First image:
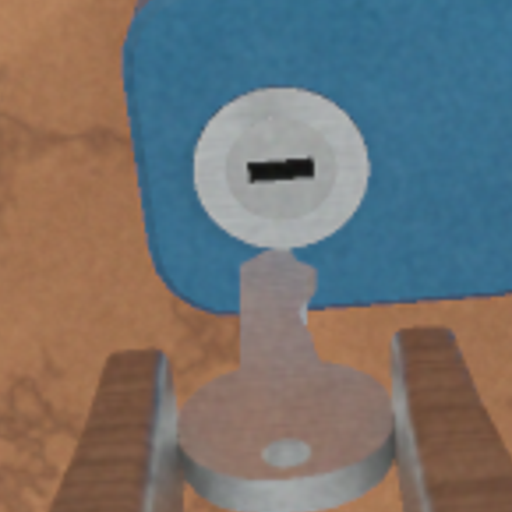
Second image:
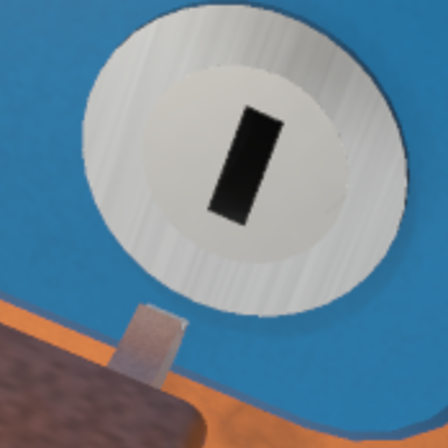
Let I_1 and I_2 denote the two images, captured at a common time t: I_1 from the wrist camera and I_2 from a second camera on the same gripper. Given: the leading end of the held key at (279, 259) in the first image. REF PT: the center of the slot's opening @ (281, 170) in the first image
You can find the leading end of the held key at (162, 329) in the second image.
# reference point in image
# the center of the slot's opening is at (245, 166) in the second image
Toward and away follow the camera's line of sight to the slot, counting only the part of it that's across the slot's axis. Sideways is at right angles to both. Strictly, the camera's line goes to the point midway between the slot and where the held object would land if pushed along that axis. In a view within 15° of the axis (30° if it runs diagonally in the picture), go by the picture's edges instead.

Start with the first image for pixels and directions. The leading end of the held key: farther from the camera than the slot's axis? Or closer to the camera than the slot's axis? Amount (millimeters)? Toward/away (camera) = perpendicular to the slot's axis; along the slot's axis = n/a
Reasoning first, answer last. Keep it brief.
The first image: tip at (279, 259), slot at (281, 170)
The second image: tip at (162, 329), slot at (245, 166)
Let g be the gap along the axis, d the offset away from the first image's camera, and s the offset to the right in the first image
s ≈ -0.8 mm
In the first image it looks 9.8 mm out along the axis: 0.37 g + 0.93 d + 0.01 s = 9.8
In the second image it looks 10.7 mm out along the axis: 0.4 g - 0.1 d - 0.91 s = 10.7
Solving: g = 25.1 mm, d = 0.6 mm
So: farther, 0.6 mm

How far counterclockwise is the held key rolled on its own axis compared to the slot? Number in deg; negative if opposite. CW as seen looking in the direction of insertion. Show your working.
Across its tip, its midline runs from (267, 260) to (290, 258)
Matched to the slot, that would run from (268, 260) to (290, 258)
So it's rolled about 0°
So: 0
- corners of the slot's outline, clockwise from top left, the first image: (247, 163), (313, 157), (314, 177), (249, 183)
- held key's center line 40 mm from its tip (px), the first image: (288, 470)
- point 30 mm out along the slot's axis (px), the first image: (287, 275)
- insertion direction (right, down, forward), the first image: [0.01, -0.59, 0.81]
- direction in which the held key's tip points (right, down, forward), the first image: [0.01, -0.59, 0.81]
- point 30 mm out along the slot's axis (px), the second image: (139, 349)
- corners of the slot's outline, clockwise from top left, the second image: (245, 104), (284, 122), (244, 226), (207, 209)
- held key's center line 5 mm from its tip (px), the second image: (141, 364)
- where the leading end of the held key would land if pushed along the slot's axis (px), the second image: (247, 179)
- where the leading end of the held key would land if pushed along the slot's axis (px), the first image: (274, 173)
